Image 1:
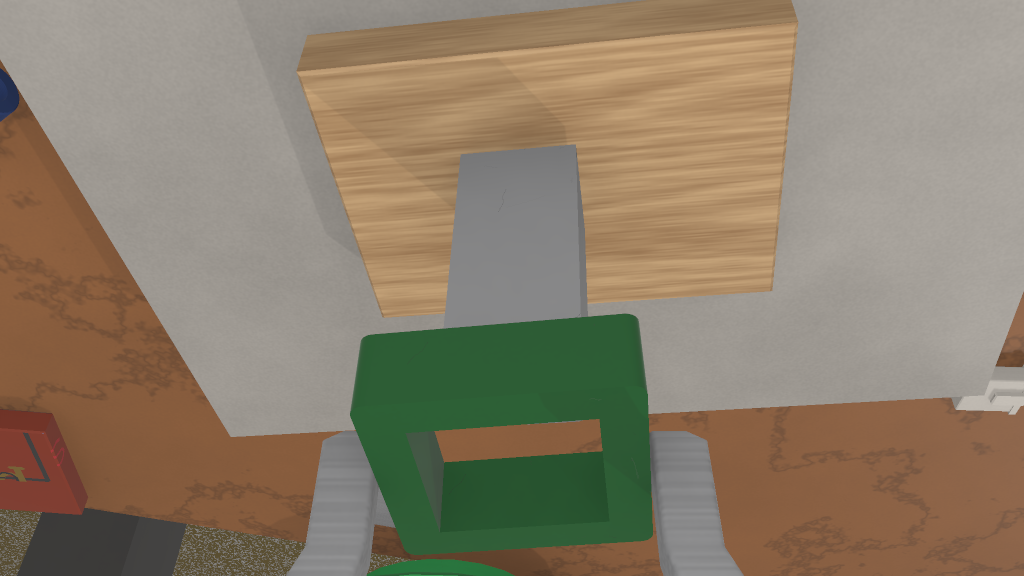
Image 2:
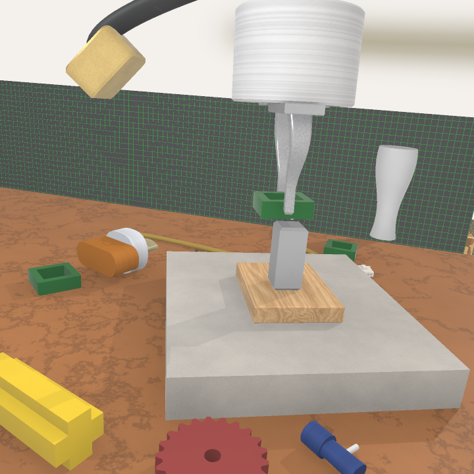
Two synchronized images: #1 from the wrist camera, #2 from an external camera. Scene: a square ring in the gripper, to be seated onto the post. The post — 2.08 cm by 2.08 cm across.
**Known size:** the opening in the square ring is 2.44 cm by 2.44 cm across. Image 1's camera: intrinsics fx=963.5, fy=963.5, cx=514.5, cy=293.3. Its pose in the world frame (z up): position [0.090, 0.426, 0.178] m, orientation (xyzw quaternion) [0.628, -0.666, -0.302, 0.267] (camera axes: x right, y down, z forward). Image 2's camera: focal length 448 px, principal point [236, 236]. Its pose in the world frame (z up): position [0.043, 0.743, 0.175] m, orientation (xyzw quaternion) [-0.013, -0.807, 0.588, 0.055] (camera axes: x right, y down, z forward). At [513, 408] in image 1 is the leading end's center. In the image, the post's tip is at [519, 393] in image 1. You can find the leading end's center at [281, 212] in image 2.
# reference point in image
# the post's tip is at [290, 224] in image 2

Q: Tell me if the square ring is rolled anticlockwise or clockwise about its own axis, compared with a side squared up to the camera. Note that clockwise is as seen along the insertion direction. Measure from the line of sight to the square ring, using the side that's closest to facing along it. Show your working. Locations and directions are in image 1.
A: Across its leading end, its midline runs from [387, 417] to [642, 398]
Square to the camera, that would run from [385, 407] to [641, 408]
So it's rolled about 7° anticlockwise
Answer: Anticlockwise
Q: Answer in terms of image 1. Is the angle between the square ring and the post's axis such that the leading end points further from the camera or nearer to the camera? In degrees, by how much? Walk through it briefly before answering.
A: If it were straight, the square ring would be seen about 54° from end-on
It's seen about 53° from end-on
Its rear end leans 54 - 53 = 1° nearer to the camera, so its leading end points further from the camera
Answer: Further, 1°
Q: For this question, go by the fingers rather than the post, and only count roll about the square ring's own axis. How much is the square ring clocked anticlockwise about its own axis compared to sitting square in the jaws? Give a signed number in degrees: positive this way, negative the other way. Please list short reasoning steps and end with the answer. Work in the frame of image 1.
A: Across its leading end, its midline runs from [387, 417] to [642, 398]
Square in the fingers, that would run from [385, 408] to [641, 408]
So it's rolled about 7° anticlockwise
Answer: 7
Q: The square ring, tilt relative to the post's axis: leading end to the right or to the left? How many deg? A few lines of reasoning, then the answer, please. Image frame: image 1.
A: Leading end at [513, 408]
10 mm back along its center line: [513, 467]
If it were straight, that would be at [511, 468]
The difference has a component of 1.8 px to the right
At about 7.39 px/mm, that's 1.8 / 7.39 = 0.2 mm
Its rear end leans asin(0.2 / 10) = 1° that way, so its leading end points to the left
Answer: Left, 1°
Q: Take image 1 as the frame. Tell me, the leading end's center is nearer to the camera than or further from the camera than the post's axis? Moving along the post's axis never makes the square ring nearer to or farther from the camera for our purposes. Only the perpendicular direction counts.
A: Nearer
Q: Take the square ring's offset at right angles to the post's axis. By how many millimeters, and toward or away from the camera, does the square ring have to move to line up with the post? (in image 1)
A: 7.6 mm away from the camera.
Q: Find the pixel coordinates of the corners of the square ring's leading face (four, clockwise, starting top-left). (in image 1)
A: [357, 333], [638, 310], [645, 470], [412, 486]
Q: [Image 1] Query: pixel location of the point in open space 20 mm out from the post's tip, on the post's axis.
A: [516, 508]
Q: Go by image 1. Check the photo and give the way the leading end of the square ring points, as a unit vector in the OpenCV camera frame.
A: [0.00, -0.72, 0.69]
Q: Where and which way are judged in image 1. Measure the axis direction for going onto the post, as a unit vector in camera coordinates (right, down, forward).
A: [0.02, -0.74, 0.68]
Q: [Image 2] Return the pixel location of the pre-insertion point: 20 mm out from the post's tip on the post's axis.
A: [293, 197]
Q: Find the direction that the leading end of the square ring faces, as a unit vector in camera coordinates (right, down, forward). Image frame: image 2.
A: [-0.05, 0.96, 0.28]
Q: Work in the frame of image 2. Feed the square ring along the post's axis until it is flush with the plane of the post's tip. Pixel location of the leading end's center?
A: [280, 223]
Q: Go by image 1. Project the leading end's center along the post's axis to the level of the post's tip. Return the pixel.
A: [515, 362]
